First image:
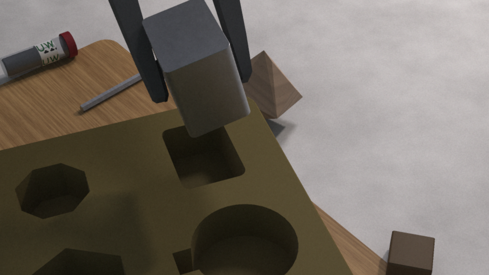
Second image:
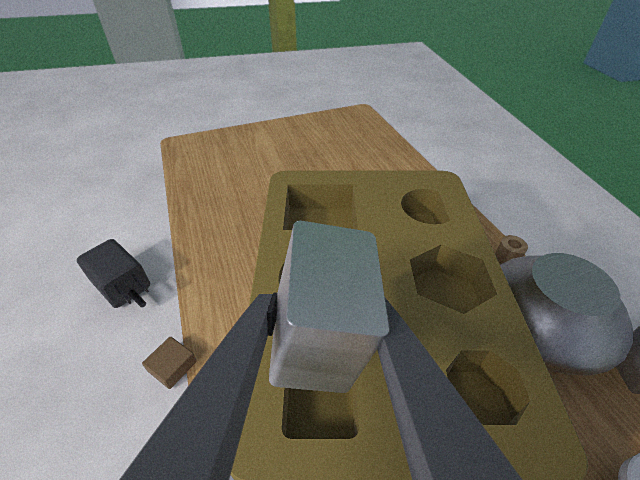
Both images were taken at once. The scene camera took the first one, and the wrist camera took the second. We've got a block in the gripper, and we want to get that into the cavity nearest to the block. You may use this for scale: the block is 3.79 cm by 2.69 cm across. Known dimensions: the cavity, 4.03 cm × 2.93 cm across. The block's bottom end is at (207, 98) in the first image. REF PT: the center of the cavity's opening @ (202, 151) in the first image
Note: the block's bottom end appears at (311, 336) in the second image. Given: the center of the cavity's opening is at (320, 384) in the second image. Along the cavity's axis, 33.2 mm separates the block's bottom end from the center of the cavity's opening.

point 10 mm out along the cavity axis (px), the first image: (201, 135)
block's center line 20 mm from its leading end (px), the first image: (195, 64)
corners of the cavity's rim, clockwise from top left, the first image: (159, 131), (219, 116), (247, 173), (184, 190)
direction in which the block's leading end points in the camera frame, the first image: [0.22, 0.66, 0.71]
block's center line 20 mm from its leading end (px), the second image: (324, 304)
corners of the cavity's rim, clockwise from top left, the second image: (287, 340), (352, 340), (359, 438), (280, 438)
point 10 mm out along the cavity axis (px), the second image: (320, 374)
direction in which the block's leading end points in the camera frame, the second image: [-0.22, 0.69, 0.69]
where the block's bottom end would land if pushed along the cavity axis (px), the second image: (312, 377)
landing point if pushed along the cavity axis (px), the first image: (211, 154)

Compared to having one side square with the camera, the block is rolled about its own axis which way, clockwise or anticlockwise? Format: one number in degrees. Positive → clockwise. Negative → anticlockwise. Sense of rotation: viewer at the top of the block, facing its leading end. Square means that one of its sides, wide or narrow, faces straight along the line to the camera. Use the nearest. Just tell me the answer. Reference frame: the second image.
-18

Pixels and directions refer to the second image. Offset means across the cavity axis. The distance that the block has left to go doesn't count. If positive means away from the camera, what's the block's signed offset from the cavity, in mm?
+3 mm

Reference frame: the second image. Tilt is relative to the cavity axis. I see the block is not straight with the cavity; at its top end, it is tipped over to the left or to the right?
It is tipped to the right.

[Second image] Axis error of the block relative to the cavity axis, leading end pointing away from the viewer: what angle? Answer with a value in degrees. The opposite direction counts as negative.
1
